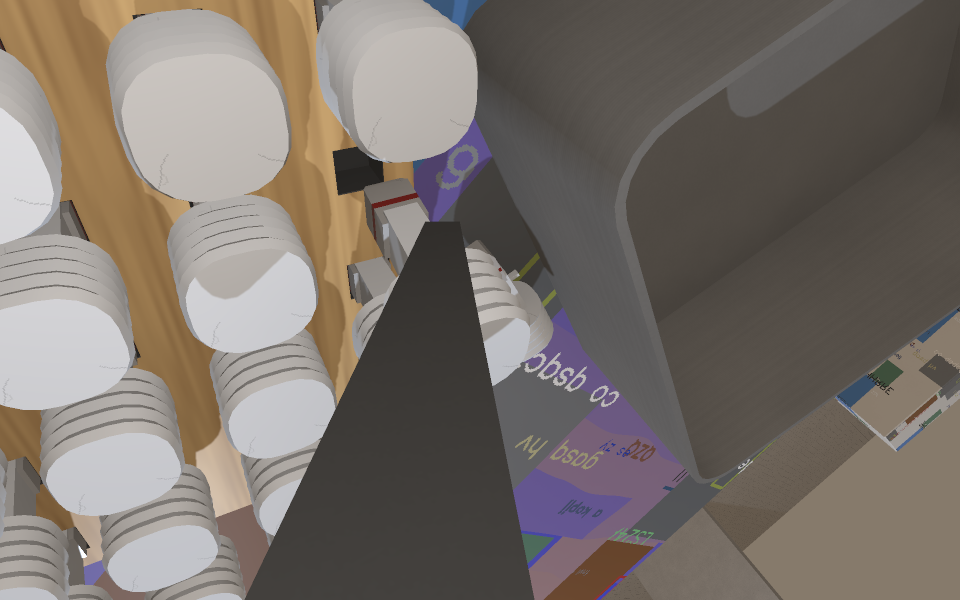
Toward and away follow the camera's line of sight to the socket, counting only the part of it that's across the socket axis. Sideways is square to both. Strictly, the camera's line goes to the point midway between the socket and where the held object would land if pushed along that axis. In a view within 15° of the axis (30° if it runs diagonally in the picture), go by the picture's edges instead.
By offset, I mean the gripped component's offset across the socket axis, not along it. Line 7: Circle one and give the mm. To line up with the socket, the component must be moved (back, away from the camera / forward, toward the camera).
Forward, toward the camera, 1.8 mm

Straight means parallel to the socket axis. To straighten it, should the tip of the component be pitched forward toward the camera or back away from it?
The tip should be pitched back away from the camera.

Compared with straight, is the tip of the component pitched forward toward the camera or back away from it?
The tip is pitched forward toward the camera.

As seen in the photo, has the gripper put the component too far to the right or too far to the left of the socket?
It has put it too far to the right.

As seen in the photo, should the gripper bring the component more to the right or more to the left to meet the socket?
It should bring it more to the left.

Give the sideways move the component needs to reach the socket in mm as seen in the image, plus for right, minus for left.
-1.0 mm

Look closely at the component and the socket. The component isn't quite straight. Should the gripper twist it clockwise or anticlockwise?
clockwise
